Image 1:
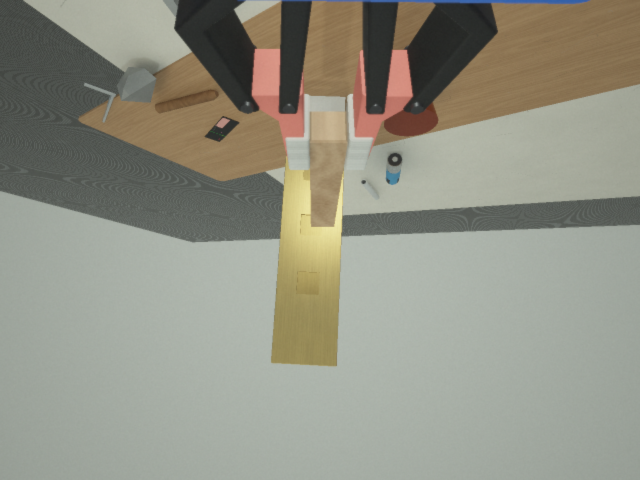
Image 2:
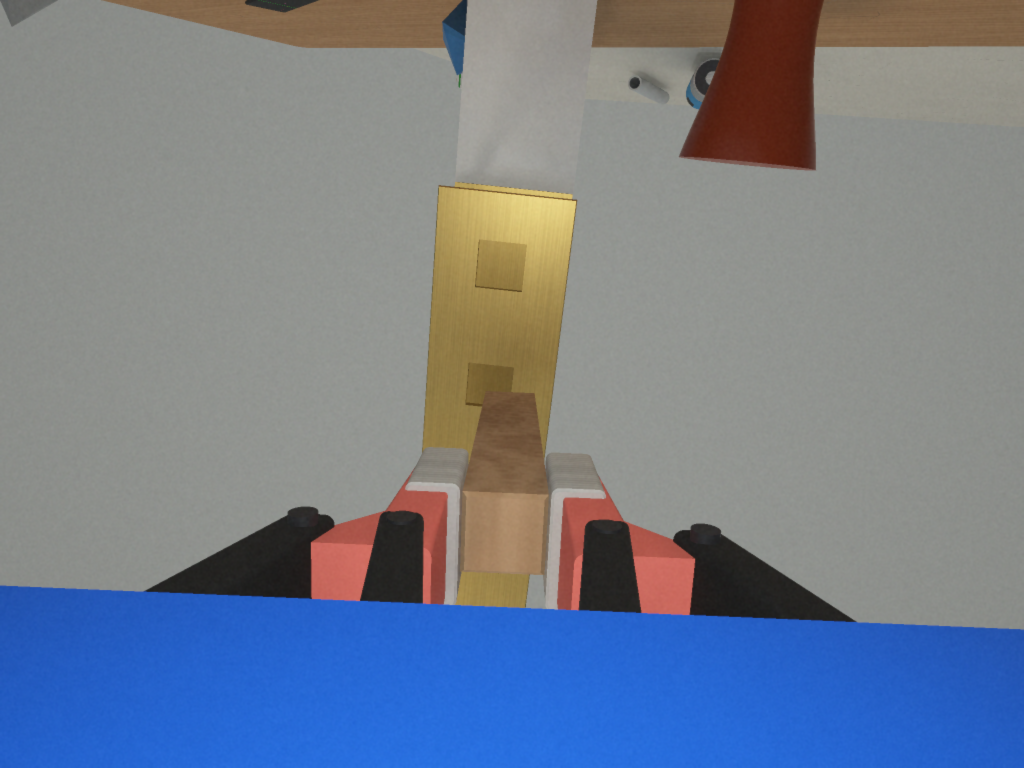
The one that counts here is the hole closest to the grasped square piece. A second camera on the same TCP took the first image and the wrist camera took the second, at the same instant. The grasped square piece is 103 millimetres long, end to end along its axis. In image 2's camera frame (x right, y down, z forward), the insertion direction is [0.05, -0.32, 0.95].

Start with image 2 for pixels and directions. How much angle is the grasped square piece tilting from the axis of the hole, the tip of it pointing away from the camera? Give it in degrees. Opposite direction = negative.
8.2

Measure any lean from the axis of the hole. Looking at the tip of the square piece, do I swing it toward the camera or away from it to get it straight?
Toward

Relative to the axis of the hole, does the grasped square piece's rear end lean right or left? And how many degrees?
0.9° right

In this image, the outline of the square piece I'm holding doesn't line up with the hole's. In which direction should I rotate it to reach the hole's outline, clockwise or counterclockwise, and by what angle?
Clockwise, 3.4°.

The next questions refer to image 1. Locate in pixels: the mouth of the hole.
(311, 224)

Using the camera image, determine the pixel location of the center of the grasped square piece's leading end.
(322, 216)

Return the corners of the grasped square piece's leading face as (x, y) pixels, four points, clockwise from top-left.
(311, 207), (332, 207), (333, 226), (311, 226)

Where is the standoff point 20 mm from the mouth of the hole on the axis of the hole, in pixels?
(310, 218)

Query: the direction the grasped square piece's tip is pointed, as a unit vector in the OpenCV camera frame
[-0.02, 0.33, 0.94]

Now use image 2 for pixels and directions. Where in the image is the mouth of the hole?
(489, 386)

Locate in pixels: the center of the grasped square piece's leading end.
(509, 415)

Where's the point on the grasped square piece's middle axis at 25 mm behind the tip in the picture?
(508, 433)

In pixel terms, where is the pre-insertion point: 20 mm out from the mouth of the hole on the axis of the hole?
(484, 404)

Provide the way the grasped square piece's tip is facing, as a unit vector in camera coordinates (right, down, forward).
[0.01, -0.18, 0.98]

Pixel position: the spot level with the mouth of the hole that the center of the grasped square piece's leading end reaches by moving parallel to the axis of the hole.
(512, 389)

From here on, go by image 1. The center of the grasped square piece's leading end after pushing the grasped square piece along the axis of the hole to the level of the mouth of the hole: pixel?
(322, 225)

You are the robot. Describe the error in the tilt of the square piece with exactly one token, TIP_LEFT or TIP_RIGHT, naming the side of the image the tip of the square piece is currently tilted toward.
TIP_LEFT

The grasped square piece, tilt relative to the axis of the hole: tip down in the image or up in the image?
down

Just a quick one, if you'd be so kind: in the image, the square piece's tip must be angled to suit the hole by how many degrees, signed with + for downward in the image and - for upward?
-8.0°
